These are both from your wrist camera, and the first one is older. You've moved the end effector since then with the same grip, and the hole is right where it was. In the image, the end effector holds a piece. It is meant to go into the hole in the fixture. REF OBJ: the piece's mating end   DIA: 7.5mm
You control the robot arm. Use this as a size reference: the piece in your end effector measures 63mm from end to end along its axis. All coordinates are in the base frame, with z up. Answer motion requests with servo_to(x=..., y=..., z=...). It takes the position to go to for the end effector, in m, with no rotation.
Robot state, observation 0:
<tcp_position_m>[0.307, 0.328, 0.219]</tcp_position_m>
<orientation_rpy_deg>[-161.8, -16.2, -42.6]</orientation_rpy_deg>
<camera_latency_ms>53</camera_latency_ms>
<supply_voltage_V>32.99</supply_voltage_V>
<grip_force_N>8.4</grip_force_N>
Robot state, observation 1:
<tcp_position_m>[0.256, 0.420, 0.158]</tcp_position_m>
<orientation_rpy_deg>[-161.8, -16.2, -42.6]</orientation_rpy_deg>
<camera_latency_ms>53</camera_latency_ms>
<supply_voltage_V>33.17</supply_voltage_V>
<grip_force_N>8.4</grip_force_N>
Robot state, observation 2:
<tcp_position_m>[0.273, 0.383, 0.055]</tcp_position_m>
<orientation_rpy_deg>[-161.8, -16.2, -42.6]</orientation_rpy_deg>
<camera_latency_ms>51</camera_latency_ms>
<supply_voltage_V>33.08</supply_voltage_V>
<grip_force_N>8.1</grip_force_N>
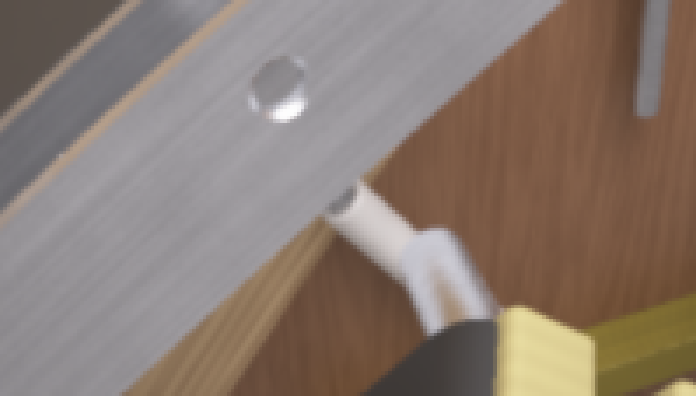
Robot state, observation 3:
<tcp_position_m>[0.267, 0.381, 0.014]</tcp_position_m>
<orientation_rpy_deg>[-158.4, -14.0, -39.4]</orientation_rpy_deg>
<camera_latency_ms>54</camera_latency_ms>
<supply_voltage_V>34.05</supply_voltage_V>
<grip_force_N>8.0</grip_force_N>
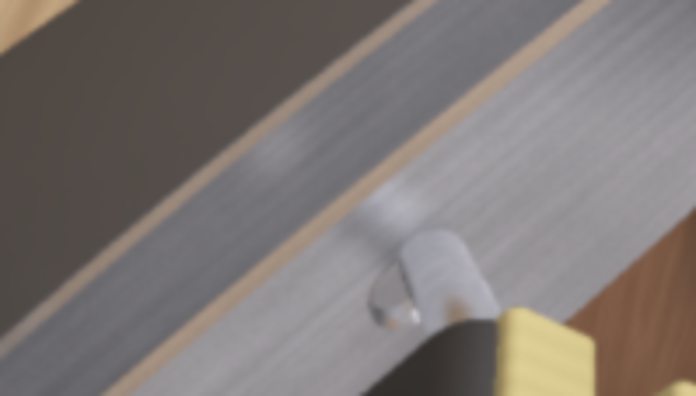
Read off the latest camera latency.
54 ms

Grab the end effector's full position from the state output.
[0.267, 0.381, 0.014]

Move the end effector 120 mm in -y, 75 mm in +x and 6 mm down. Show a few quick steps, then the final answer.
Now at [0.267, 0.381, 0.014]
Move by [0.075, -0.120, -0.006]
x: 0.267 + 0.075 = 0.342
y: 0.381 - 0.120 = 0.261
z: 0.014 - 0.006 = 0.008
Answer: servo_to(x=0.342, y=0.261, z=0.008)

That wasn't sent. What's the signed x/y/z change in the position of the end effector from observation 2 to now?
[-0.006, -0.002, -0.041]
